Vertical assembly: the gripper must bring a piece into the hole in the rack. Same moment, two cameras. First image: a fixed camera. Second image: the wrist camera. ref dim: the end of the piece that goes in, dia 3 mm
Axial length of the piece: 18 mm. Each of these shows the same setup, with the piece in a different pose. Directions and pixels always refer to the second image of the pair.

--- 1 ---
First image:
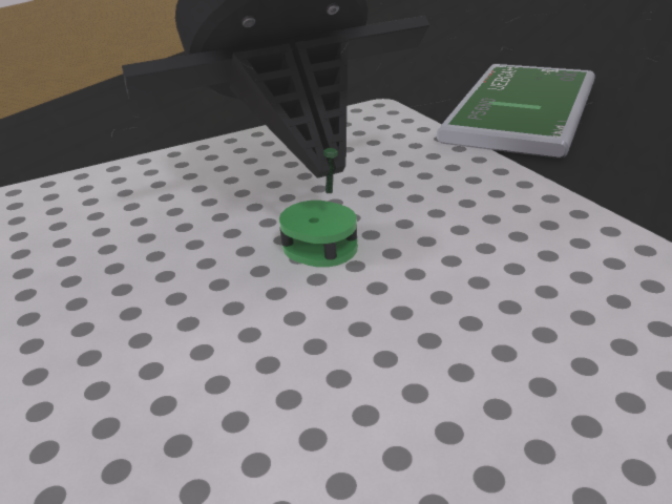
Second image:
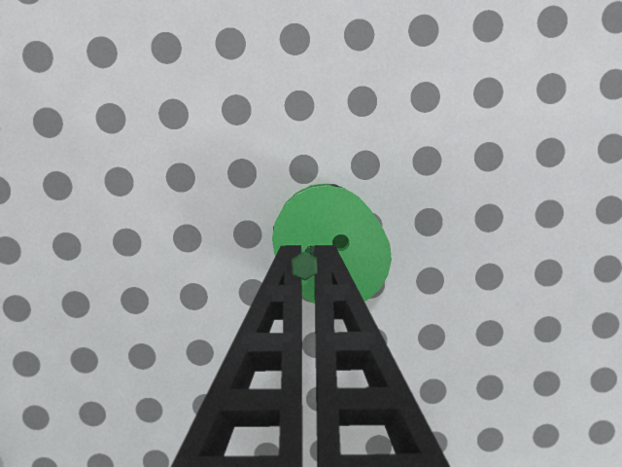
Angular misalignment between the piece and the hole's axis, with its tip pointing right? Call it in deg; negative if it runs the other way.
5

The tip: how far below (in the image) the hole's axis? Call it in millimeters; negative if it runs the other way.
0.2

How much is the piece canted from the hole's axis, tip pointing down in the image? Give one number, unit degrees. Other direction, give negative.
2

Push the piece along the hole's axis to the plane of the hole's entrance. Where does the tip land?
(311, 243)

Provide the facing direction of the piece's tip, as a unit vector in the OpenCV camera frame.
[0.08, -0.12, 0.99]

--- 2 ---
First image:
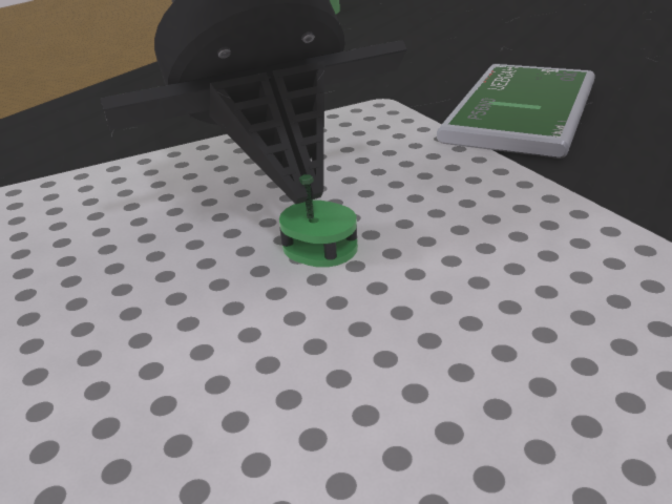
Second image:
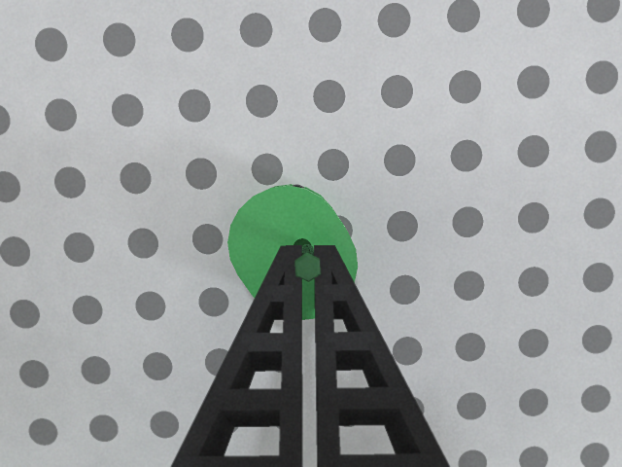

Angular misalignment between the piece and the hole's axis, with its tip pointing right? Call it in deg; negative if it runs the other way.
-1

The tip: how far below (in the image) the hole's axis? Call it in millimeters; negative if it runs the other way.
0.3

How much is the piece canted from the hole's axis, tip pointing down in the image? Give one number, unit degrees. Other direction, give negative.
-1

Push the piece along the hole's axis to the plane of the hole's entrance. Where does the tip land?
(307, 249)

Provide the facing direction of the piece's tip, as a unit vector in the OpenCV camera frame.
[-0.01, -0.16, 0.99]

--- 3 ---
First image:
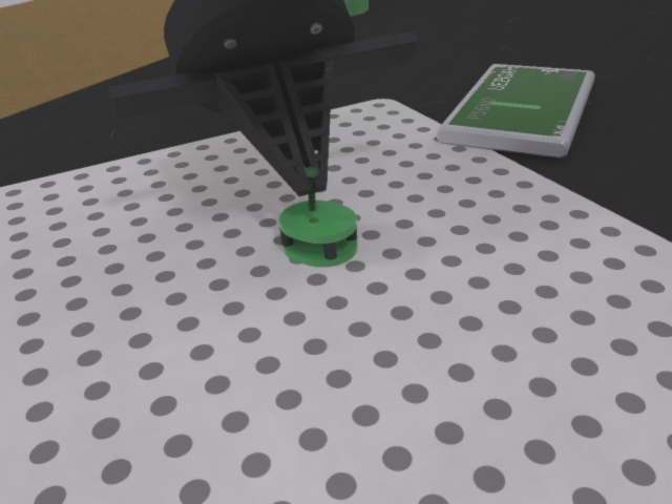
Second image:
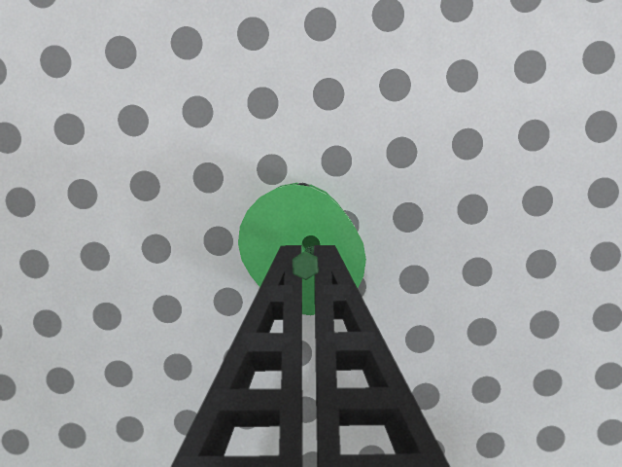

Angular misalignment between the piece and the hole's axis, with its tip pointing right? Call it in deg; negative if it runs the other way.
3

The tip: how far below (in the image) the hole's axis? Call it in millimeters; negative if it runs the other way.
1.1

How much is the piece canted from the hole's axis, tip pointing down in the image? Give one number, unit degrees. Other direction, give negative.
2

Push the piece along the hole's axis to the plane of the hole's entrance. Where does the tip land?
(311, 248)

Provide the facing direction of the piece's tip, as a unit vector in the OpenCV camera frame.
[0.07, -0.11, 0.99]

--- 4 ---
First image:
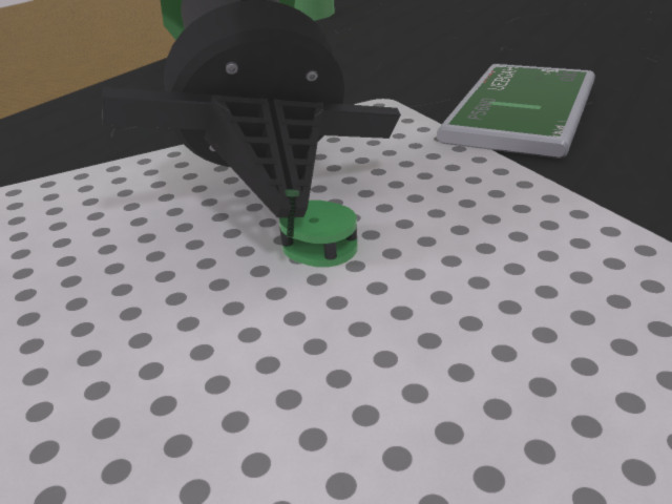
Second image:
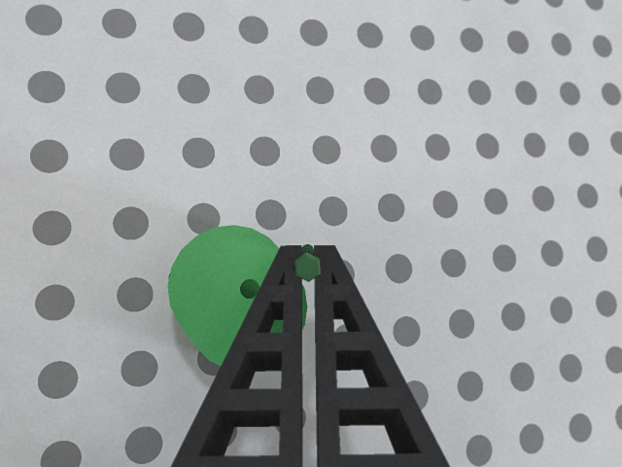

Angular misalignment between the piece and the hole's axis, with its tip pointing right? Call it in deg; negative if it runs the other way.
13

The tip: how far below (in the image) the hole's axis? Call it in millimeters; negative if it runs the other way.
-8.8

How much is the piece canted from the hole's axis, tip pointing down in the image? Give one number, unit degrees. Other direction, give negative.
-17

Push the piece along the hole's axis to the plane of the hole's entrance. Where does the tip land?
(306, 250)

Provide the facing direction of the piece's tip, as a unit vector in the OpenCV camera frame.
[-0.01, -0.16, 0.99]
